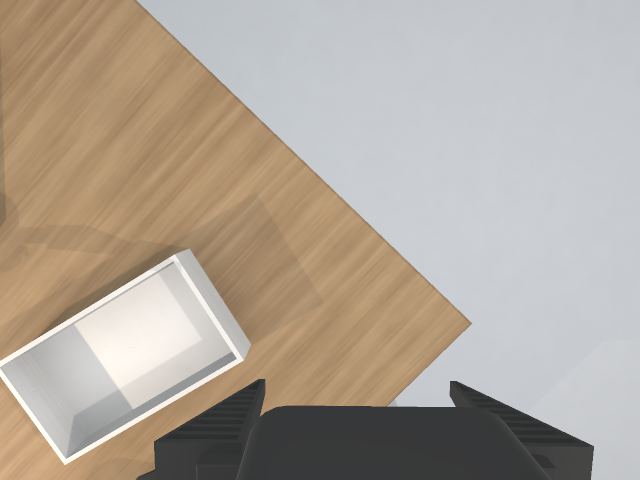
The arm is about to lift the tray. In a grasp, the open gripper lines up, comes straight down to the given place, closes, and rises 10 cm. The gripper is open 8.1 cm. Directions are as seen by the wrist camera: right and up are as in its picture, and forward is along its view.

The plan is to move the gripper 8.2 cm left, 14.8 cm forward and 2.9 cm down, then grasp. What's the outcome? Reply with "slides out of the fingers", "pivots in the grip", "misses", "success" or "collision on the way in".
success

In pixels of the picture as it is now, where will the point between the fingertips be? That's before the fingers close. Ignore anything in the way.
(239, 354)

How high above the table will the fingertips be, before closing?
2.5 cm
